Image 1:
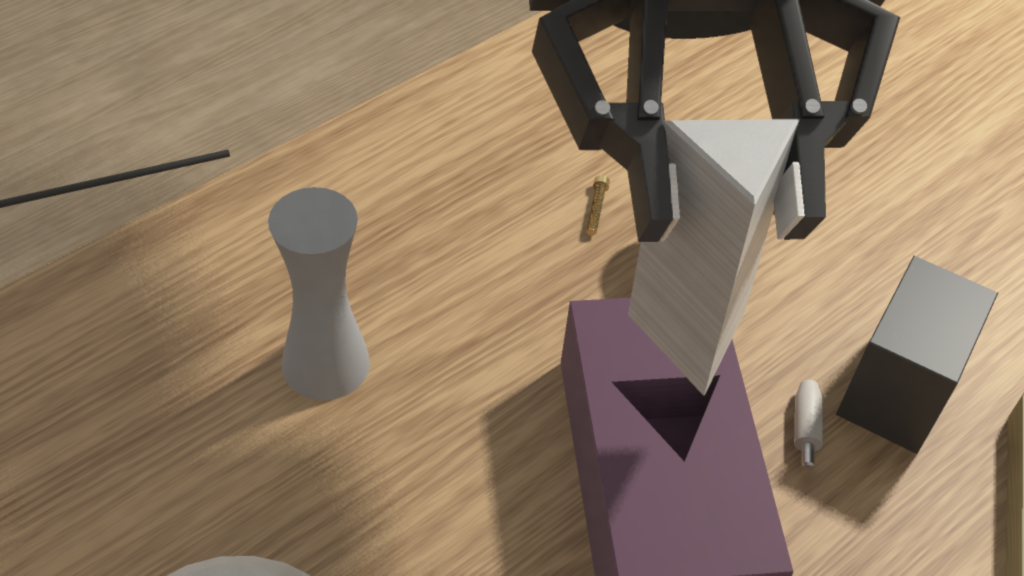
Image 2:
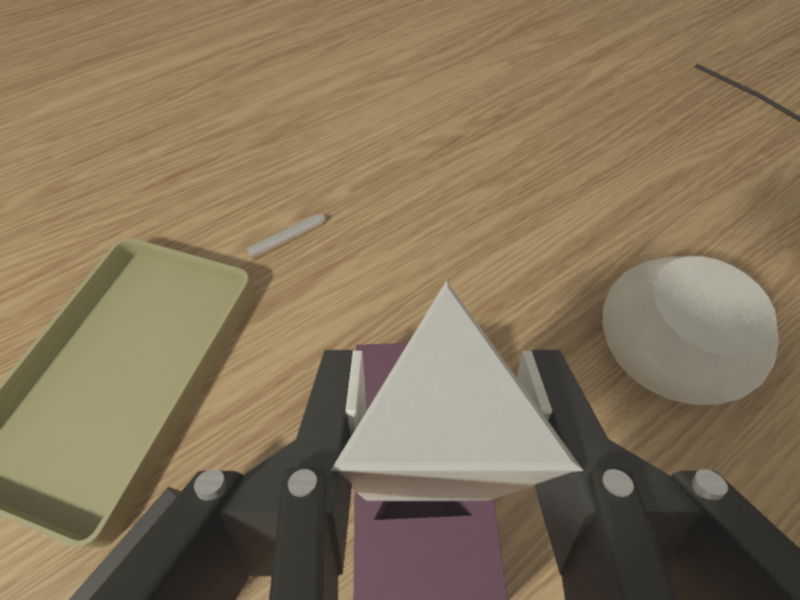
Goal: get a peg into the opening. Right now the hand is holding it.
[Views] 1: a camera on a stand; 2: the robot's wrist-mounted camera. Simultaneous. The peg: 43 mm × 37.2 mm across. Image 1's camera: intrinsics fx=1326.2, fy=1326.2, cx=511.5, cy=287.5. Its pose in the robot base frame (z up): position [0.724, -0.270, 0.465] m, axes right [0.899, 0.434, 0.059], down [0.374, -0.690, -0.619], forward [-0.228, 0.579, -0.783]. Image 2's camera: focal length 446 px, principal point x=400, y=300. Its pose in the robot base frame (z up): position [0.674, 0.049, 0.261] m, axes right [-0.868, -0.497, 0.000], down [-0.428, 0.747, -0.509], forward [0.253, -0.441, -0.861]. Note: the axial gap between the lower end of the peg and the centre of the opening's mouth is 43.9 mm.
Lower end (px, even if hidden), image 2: x=426, y=464
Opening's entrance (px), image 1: x=672, y=405
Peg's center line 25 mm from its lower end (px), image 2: x=430, y=453
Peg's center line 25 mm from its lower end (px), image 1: x=702, y=295
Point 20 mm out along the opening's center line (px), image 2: x=423, y=480
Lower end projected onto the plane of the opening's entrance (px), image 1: x=672, y=409
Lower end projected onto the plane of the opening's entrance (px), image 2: x=421, y=482

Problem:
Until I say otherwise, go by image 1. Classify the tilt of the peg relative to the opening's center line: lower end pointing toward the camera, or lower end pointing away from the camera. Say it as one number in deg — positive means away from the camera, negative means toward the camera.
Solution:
-3

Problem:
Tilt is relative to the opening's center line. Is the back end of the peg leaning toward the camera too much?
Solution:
No

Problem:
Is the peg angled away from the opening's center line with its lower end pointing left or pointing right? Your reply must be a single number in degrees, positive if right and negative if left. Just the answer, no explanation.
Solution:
+1
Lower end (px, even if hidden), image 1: x=691, y=342
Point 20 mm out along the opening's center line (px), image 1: x=680, y=375

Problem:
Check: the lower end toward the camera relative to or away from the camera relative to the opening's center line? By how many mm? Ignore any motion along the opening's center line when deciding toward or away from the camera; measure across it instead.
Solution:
1.8 mm toward

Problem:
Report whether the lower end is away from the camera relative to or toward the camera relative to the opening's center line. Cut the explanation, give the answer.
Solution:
Toward
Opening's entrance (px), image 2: x=421, y=487

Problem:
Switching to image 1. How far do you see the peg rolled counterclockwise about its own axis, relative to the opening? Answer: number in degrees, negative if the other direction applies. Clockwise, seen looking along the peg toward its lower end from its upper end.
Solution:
-2

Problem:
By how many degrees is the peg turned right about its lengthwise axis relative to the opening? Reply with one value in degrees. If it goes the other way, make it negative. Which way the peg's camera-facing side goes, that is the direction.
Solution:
-2
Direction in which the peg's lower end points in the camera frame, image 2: [0.00, 0.46, 0.89]

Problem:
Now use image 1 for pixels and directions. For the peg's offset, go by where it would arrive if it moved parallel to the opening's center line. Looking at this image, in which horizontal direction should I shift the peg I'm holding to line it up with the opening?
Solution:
To the left.

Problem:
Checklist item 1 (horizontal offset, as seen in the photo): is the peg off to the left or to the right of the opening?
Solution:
Right

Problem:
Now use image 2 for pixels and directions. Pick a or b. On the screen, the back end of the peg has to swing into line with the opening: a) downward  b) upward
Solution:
b
